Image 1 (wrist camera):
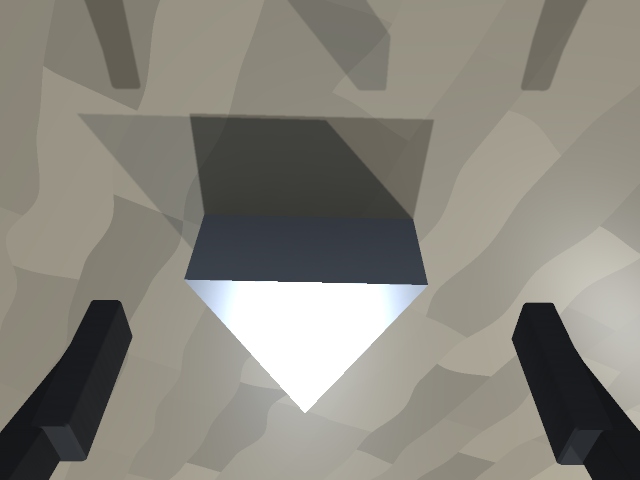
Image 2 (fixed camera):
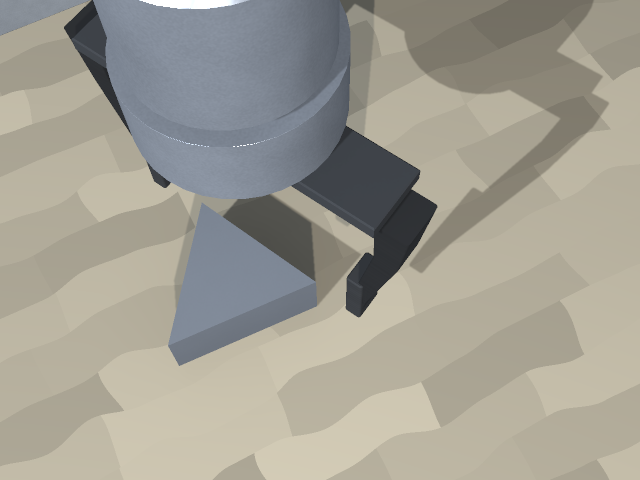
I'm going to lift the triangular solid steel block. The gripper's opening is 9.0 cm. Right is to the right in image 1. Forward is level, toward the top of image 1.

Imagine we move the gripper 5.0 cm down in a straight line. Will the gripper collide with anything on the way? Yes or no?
Yes
